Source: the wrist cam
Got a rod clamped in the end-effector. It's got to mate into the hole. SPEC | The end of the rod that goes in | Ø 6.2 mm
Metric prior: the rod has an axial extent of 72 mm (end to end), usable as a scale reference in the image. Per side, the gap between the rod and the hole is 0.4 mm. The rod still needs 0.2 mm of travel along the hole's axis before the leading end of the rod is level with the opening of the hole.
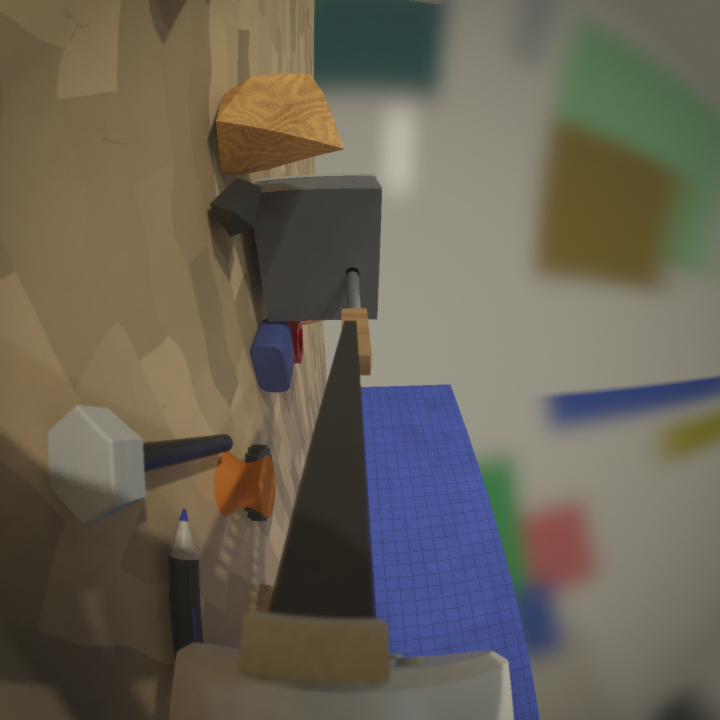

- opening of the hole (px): (352, 273)
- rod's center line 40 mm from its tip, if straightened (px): (354, 314)
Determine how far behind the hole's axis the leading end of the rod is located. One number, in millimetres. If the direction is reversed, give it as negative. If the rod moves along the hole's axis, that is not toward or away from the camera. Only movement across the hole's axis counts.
1.4
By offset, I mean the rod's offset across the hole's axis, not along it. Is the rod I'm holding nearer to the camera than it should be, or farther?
It's farther than it should be.
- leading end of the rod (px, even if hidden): (352, 275)
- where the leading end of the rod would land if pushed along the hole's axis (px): (352, 275)
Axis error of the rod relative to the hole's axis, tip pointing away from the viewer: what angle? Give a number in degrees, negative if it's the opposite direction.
-1
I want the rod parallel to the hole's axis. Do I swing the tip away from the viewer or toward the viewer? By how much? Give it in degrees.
away, 1°
